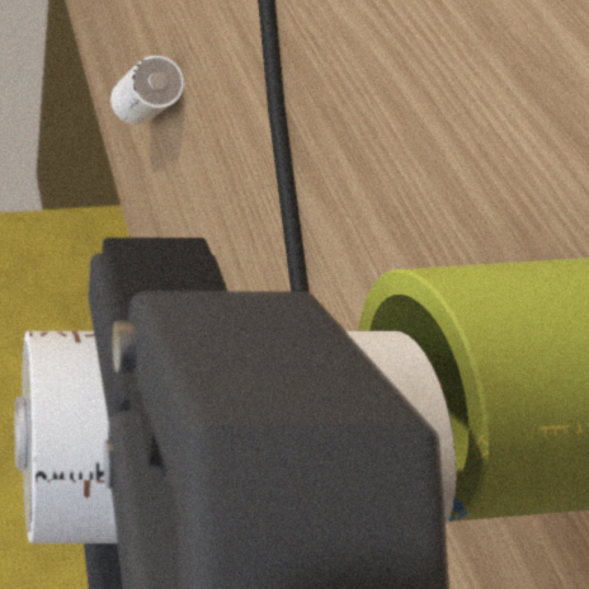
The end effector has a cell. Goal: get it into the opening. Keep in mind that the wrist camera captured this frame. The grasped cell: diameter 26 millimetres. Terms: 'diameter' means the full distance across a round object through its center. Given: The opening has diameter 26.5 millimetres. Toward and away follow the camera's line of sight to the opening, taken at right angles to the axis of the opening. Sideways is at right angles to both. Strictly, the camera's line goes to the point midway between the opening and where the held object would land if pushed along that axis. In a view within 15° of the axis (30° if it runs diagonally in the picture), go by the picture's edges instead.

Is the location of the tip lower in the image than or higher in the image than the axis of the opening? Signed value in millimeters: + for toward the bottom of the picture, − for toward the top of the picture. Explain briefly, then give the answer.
Tip at (408, 433), opening at (412, 390)
Gap along the axis ≈ 5.1 mm
Pushed straight in, it lands at (446, 430)
Its miss has a component of 42.4 px toward the bottom of the picture
Scale that way ≈ 7.93 px/mm
Offset = 42.4 / 7.93 = 5.3 mm
Answer: 5.3
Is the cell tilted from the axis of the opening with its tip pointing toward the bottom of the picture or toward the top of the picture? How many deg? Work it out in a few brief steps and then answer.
Tip at (408, 433)
50 mm back along its center line: (26, 433)
If it were straight, that would be at (28, 461)
The difference has a component of 28.4 px toward the top of the picture
At about 8.27 px/mm, that's 28.4 / 8.27 = 3.4 mm
Its back end leans asin(3.4 / 50) = 4° that way, so its tip points toward the bottom of the picture
Answer: down, 4°
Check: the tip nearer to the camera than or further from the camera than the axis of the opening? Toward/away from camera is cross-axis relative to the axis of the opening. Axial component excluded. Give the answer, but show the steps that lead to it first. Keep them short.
Tip at (408, 433), opening at (412, 390)
Gap along the axis ≈ 5.1 mm
Pushed straight in, it lands at (446, 430)
Its miss has a component of 24.1 px nearer to the camera
Scale that way ≈ 3.68 px/mm
Offset = 24.1 / 3.68 = 6.5 mm
Answer: nearer
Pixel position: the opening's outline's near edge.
(463, 385)
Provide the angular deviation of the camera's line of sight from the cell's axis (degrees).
67°
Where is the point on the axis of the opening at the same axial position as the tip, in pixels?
(377, 393)
